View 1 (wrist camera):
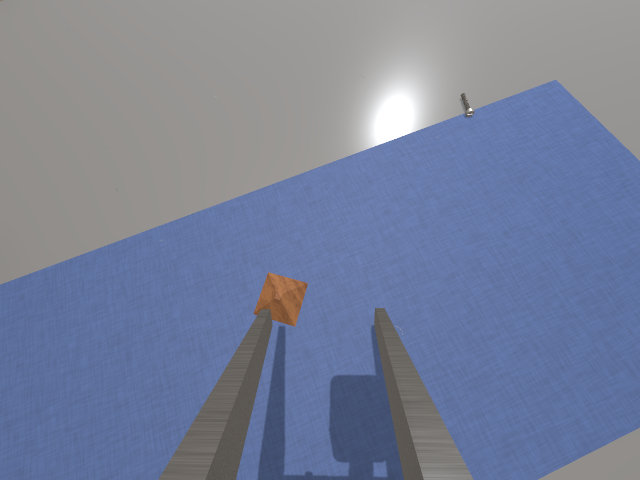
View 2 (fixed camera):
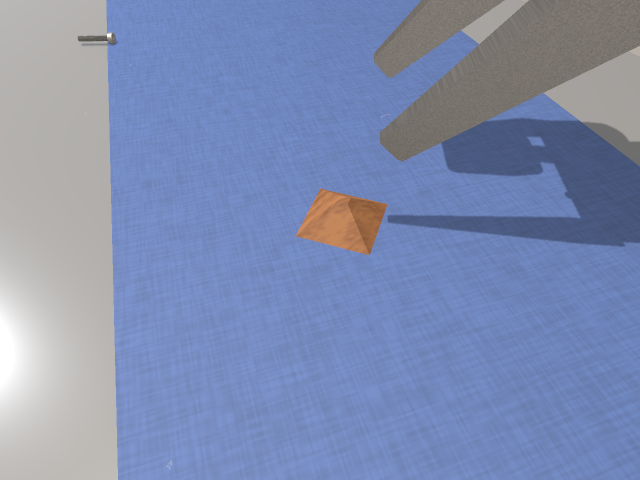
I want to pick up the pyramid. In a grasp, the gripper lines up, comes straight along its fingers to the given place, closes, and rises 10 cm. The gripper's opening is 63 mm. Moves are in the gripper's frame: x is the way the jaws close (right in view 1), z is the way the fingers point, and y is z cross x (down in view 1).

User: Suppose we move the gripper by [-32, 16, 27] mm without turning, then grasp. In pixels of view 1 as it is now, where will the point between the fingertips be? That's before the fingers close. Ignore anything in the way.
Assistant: [281, 308]

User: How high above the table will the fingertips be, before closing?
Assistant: 9 mm

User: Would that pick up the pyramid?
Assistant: No
